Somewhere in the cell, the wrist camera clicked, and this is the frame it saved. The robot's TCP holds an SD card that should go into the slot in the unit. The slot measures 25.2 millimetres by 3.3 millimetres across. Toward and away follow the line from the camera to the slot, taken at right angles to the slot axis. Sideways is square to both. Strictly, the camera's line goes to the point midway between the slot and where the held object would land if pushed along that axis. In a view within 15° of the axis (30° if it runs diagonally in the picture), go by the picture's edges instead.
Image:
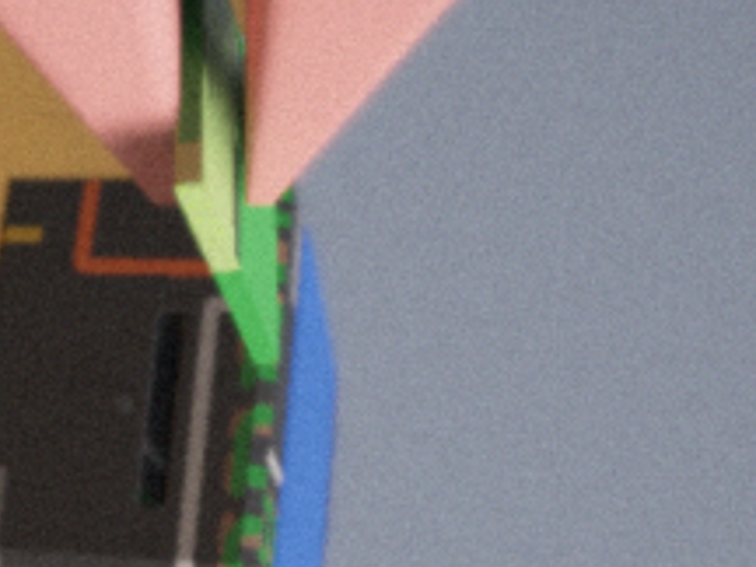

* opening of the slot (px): (161, 405)
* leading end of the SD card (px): (265, 245)
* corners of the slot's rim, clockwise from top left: (159, 309), (185, 310), (163, 505), (136, 503)
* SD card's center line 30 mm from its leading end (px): (196, 60)
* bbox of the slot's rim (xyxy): [136, 309, 185, 505]
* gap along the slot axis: 40 mm
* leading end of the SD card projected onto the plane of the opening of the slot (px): (302, 379)

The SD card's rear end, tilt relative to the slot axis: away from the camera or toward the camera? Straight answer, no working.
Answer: away

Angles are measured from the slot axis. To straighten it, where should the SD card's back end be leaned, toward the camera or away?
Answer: It should be leaned toward the camera.

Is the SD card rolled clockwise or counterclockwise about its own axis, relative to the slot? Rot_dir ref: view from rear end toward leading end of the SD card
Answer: counterclockwise

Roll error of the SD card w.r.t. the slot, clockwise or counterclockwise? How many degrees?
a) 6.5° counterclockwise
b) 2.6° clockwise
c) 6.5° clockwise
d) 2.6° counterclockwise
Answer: a

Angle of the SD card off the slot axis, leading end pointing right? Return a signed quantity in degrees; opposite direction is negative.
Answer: 1.3

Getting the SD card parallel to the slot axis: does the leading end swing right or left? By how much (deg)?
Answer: left, 1.3°
